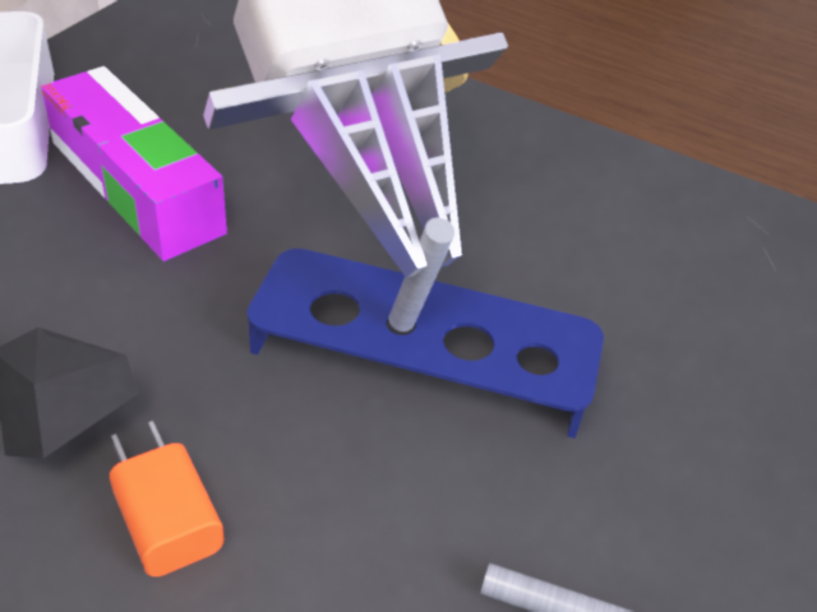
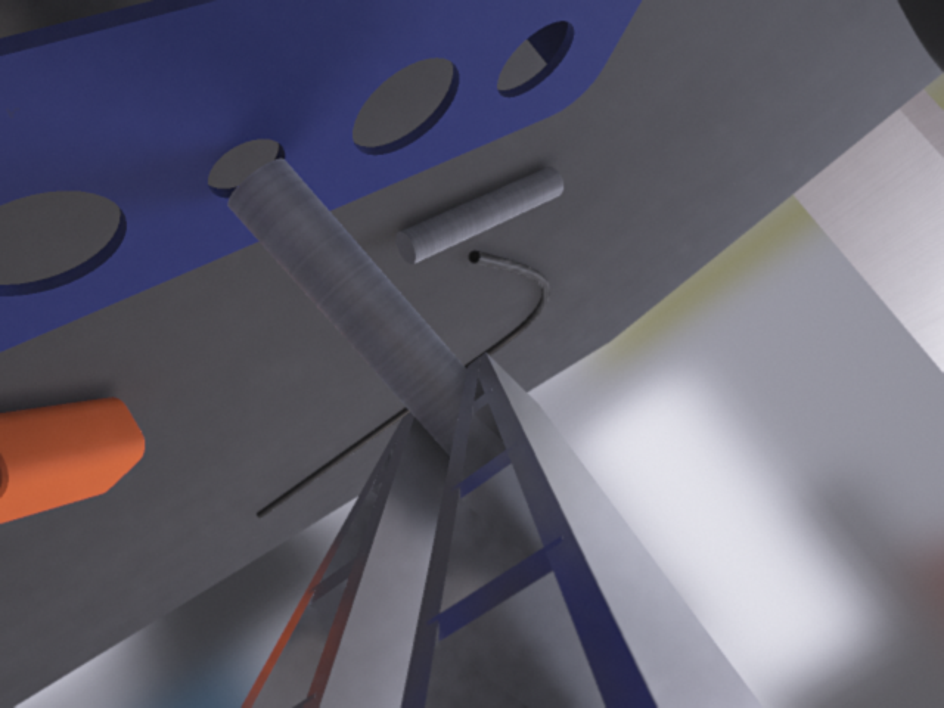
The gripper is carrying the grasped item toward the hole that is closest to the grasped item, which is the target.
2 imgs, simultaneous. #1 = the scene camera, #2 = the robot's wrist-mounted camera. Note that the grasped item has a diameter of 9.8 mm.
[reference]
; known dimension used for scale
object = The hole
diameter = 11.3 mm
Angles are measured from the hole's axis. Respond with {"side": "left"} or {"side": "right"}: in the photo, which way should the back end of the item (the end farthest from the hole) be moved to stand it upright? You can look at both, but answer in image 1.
{"side": "left"}

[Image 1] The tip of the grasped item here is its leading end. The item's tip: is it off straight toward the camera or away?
Away, by 14°.

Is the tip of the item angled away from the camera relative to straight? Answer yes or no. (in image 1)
yes
